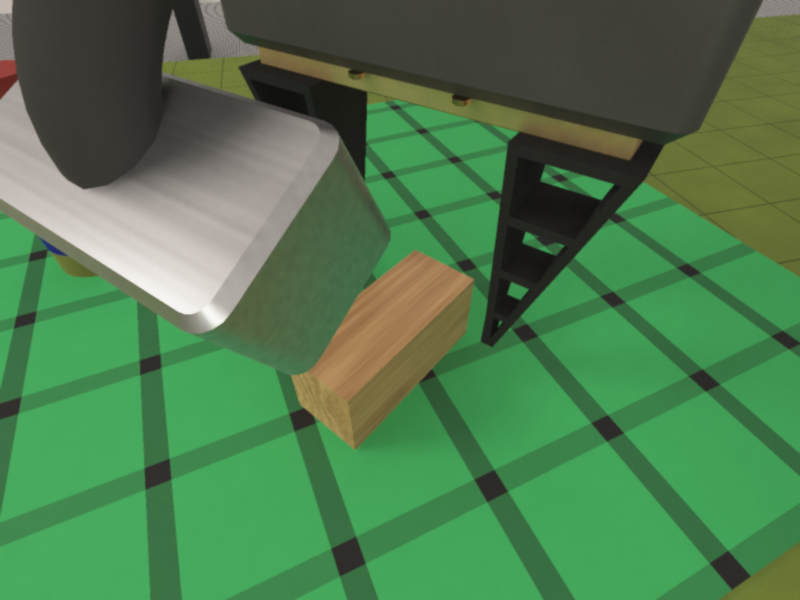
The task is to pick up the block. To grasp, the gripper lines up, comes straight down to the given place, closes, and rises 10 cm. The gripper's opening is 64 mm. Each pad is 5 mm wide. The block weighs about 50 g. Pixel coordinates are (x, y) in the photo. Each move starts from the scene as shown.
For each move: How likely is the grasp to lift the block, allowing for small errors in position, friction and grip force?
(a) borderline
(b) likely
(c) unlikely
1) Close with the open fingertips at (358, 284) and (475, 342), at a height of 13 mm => b
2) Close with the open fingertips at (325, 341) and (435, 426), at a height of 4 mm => b
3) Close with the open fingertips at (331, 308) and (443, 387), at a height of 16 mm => b
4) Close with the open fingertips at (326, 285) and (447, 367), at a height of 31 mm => b
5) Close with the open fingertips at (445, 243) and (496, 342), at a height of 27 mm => c
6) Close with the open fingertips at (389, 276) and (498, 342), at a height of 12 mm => b
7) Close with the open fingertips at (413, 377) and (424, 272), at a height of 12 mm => c
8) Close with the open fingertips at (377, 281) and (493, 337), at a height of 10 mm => b
